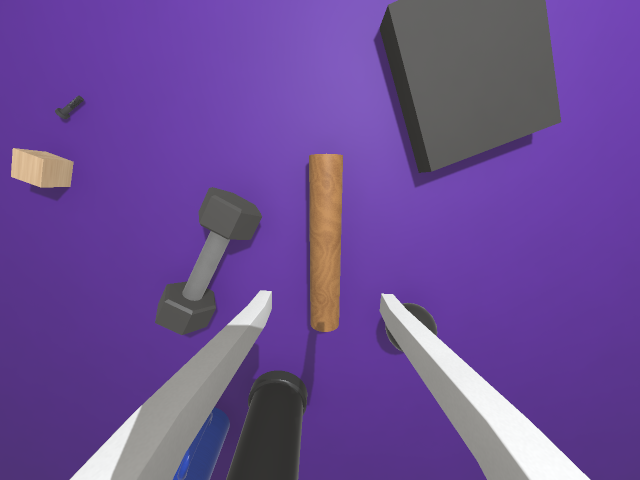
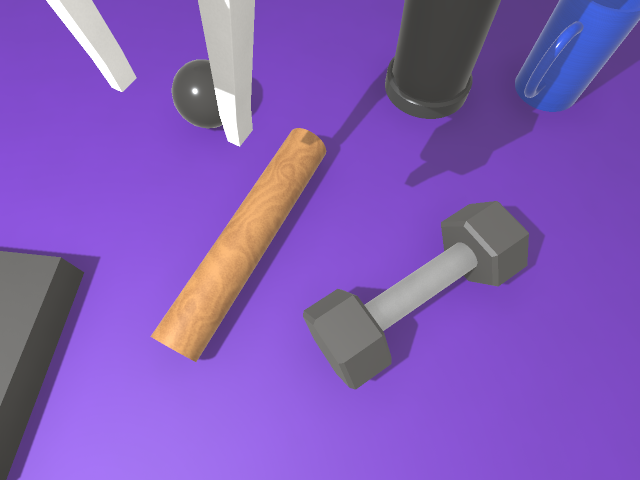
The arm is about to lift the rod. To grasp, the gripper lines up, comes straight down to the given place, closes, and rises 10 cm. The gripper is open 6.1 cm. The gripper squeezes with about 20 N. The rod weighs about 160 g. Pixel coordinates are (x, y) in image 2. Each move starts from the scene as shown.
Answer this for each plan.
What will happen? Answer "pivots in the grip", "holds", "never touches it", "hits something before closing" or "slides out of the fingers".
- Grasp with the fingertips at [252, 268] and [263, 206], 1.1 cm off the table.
hits something before closing
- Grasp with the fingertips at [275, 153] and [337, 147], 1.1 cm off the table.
slides out of the fingers
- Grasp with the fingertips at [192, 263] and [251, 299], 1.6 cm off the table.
holds
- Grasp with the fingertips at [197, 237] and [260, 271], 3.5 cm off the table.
slides out of the fingers
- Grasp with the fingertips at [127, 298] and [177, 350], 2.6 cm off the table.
hits something before closing
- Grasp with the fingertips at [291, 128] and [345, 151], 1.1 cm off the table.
never touches it
